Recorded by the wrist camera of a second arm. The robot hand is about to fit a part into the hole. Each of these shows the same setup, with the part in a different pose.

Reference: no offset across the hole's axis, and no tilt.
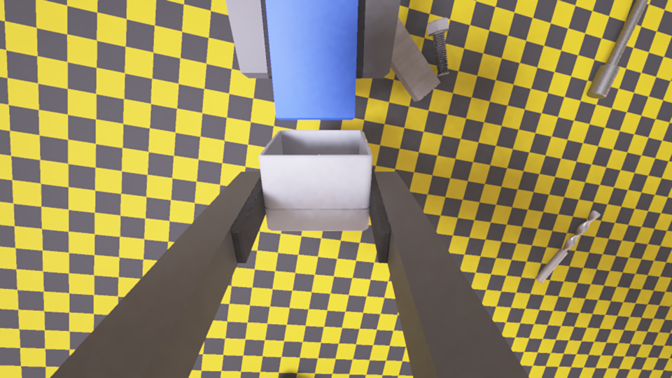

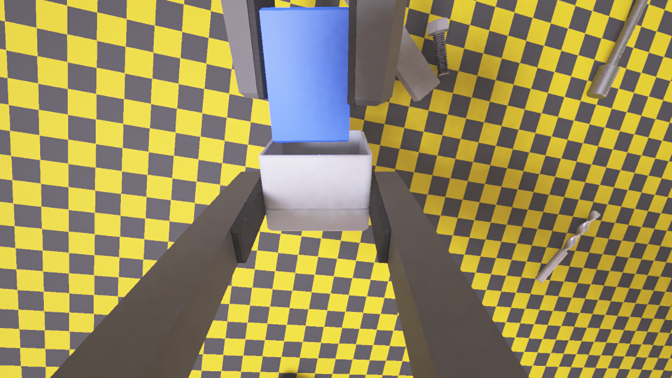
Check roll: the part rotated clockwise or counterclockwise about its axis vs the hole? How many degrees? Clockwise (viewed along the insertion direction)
0°
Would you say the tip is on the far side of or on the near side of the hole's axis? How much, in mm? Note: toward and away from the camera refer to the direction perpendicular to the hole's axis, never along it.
0 mm
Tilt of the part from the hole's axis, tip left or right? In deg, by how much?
0°
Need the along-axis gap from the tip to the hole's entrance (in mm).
2

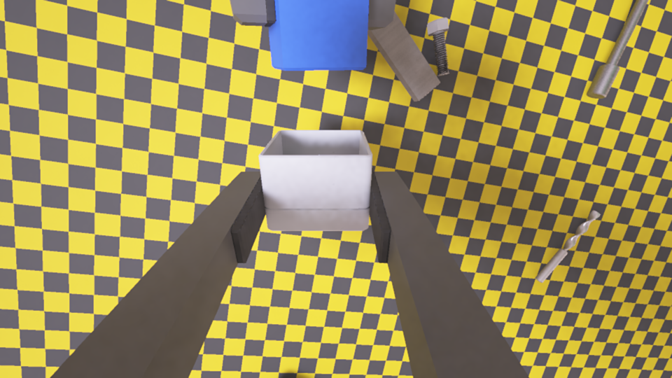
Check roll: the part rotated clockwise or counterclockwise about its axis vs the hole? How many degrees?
19° counterclockwise
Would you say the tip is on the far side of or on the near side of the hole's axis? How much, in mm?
2 mm to the near side
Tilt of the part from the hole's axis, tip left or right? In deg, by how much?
0°
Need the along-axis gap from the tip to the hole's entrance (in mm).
21

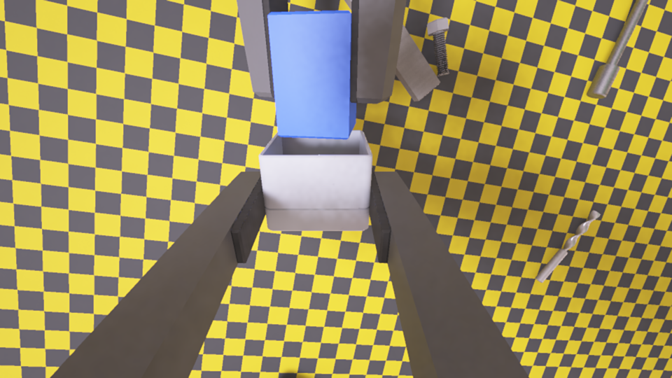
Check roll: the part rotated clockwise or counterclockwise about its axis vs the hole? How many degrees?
9° clockwise
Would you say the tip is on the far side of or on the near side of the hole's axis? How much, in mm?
5 mm to the far side
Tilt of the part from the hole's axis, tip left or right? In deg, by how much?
0°
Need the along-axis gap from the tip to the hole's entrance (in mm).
2

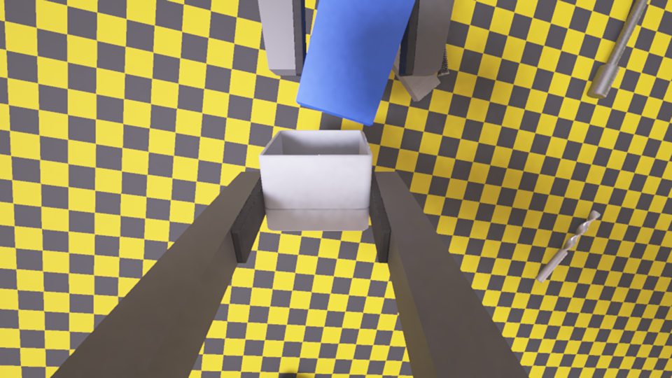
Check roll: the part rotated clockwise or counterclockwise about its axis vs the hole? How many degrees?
1° clockwise
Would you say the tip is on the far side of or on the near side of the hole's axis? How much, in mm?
1 mm to the near side
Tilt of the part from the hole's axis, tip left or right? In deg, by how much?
17° left
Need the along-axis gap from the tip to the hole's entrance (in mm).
9

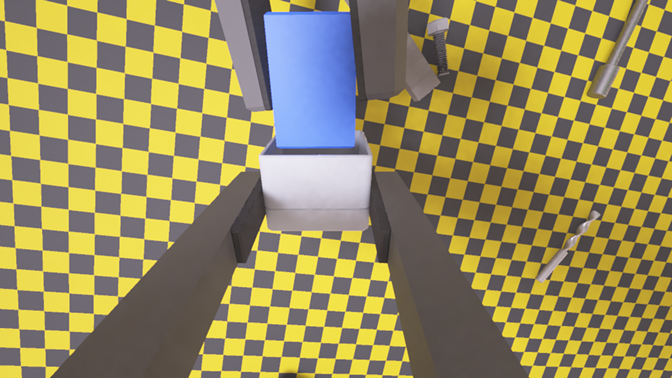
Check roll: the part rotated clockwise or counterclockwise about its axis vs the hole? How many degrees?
0°
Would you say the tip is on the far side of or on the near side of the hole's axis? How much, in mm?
2 mm to the near side
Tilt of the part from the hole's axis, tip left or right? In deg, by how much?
0°
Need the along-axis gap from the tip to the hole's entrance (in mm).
1

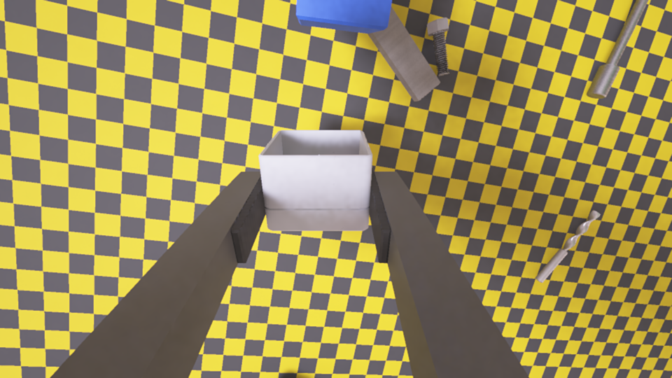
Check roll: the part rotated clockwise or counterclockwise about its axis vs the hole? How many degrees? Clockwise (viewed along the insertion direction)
5° counterclockwise
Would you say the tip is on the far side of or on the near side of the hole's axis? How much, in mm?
2 mm to the near side
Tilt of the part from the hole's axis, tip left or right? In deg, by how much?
6° left
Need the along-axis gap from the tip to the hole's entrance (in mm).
31

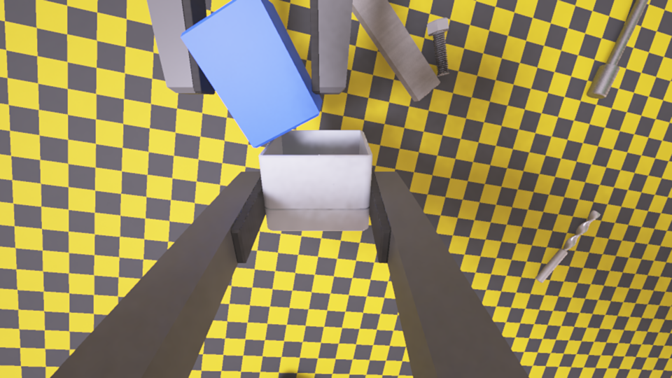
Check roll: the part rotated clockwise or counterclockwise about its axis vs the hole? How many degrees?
0°
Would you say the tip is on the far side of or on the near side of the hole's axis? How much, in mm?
1 mm to the far side
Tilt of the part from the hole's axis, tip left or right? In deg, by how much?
27° right
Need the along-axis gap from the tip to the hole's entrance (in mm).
5
